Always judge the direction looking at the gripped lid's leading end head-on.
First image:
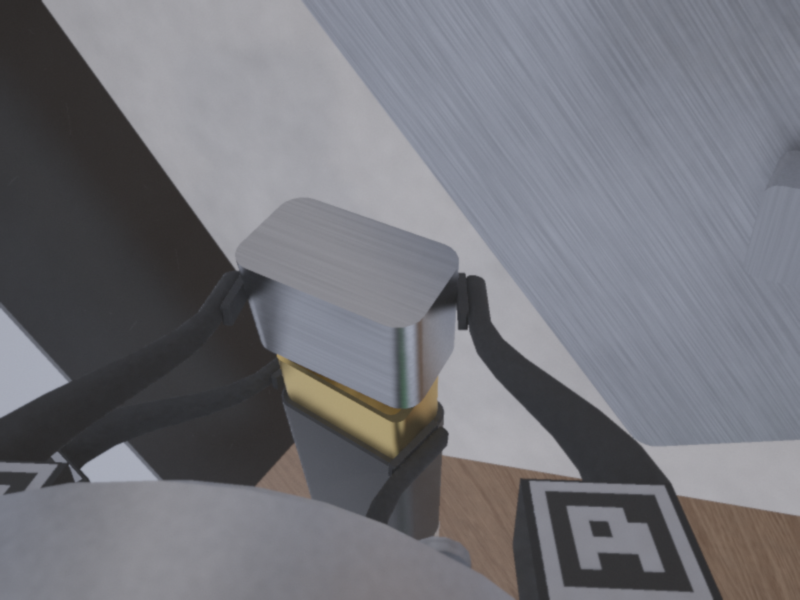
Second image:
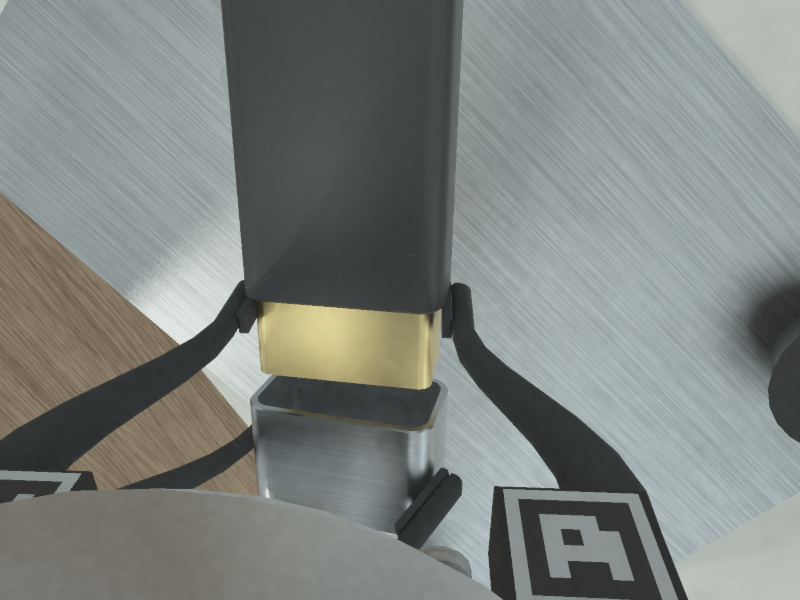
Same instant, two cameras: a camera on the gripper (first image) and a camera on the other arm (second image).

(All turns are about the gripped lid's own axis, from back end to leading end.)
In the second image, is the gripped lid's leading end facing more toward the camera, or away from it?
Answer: Toward
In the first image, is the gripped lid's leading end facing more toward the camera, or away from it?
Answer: Away
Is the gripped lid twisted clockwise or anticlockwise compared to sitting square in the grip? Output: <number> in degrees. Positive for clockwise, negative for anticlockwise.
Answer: -26
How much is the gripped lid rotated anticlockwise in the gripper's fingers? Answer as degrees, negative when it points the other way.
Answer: +26
